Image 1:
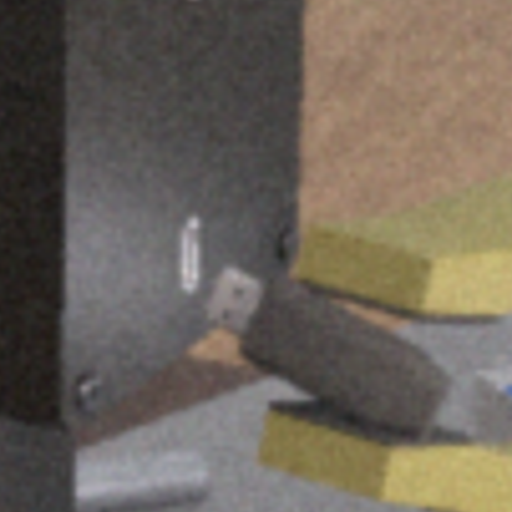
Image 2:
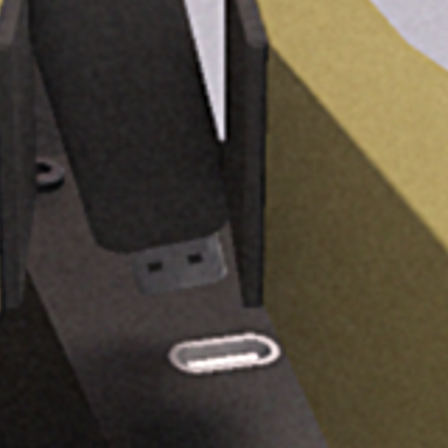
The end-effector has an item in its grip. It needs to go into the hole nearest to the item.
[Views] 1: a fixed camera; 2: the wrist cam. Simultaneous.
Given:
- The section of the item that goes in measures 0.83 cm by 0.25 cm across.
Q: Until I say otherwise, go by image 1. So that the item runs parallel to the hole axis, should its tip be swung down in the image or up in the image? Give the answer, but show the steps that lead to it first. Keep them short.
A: Tip at [214, 292]
30 mm back along its center line: [403, 391]
If it were straight, that would be at [414, 330]
The difference has a component of 62.0 px down in the image
At about 7.28 px/mm, that's 62.0 / 7.28 = 8.5 mm
Its tail end leans asin(8.5 / 30) = 16° that way, so its tip points up in the image
Final answer: Down
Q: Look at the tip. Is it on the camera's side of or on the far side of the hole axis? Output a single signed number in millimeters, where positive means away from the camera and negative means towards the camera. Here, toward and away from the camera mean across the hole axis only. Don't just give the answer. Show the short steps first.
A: Image 1: tip at [214, 292], hole at [191, 255]
Image 2: tip at [182, 281], hole at [224, 353]
Let g be the gap along the axis, d the offset away from image 1's camera, and s the offset downward in image 1
s ≈ 4.4 mm
In image 1 it looks 4.0 mm out along the axis: 0.92 g + 0.39 d = 4.0
In image 2 it looks 5.9 mm out along the axis: 0.82 g - 0.57 d - 0.02 s = 5.9
Solving: g = 5.5 mm, d = -2.6 mm
Final answer: -2.6
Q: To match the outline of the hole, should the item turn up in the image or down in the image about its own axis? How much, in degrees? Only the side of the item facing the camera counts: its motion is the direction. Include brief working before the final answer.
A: Across its tip, its midline runs from [202, 318] to [226, 265]
Matched to the hole, that would run from [205, 316] to [223, 267]
So it's rolled about 17° up in the image
Final answer: 17° down
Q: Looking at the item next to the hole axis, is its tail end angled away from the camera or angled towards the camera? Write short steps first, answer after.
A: If it were straight, the item would be seen about 68° from end-on
It's seen about 77° from end-on
Its tail end leans 77 - 68 = 9° away from the camera, so its tip points towards the camera
Final answer: Away
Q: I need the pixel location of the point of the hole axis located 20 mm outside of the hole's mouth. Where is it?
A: [323, 280]
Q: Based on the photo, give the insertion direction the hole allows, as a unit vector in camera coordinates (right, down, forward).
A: [-0.95, -0.21, 0.23]
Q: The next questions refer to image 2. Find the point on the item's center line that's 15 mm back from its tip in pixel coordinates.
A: [144, 150]
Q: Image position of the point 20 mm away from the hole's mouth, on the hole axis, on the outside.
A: [244, 159]
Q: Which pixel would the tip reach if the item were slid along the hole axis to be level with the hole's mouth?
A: [177, 331]
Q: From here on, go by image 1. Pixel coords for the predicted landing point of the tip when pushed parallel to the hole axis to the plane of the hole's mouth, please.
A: [178, 285]
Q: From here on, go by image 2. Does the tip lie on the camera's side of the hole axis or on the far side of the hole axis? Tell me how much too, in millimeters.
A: 2.6 mm to the far side
